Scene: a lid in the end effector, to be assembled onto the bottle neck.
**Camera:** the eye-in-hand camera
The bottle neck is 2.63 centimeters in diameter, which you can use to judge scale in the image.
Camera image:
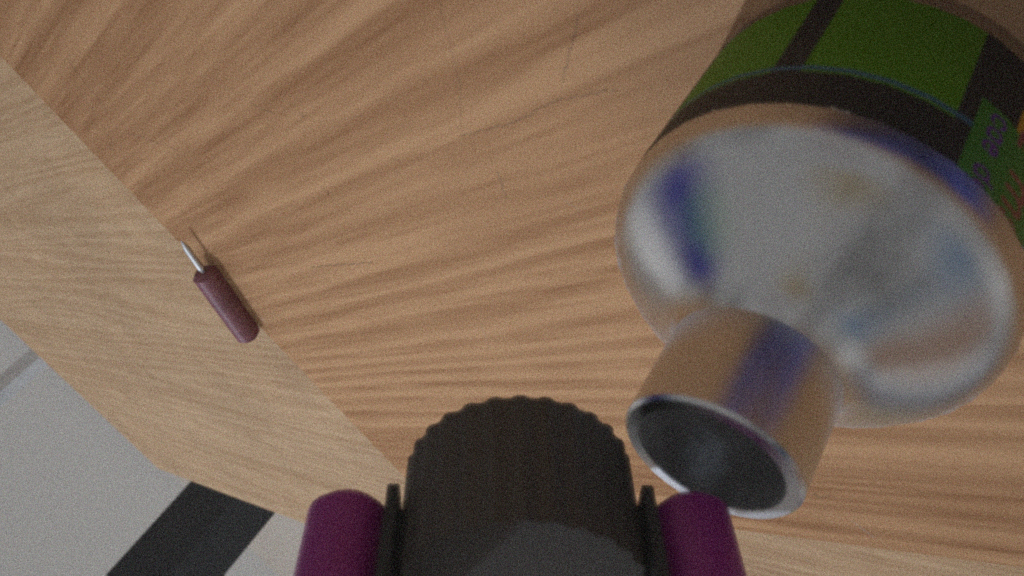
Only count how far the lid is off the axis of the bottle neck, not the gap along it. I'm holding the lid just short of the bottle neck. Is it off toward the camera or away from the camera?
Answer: It's off away from the camera.

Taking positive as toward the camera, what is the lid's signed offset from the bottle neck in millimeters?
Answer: -12.6 mm

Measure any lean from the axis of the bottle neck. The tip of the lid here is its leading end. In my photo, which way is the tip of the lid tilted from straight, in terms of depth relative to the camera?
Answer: Away from the camera

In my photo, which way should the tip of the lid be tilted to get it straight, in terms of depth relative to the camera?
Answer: Toward the camera

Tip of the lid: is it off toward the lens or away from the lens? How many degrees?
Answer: Away from the lens, 20.7°

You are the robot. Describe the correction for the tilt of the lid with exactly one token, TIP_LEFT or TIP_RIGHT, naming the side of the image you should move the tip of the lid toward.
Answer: TIP_RIGHT

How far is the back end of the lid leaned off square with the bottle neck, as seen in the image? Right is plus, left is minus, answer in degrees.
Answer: 28.1°

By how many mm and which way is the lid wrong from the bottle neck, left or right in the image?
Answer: 22.4 mm left

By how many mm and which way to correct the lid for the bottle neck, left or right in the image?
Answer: 22.4 mm right

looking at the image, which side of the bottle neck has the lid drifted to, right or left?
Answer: left
